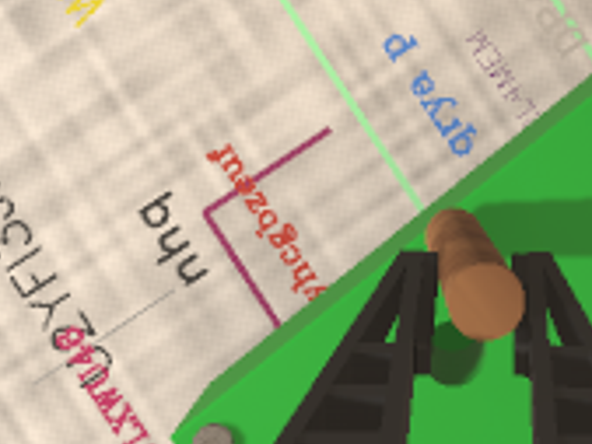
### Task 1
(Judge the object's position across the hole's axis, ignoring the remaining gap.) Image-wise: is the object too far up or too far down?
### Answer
Too far up
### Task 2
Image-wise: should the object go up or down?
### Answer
Down
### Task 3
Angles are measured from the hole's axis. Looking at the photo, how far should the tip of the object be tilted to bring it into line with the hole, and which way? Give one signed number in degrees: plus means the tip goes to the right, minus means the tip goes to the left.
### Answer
4°
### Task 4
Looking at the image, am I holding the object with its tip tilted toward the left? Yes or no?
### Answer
Yes
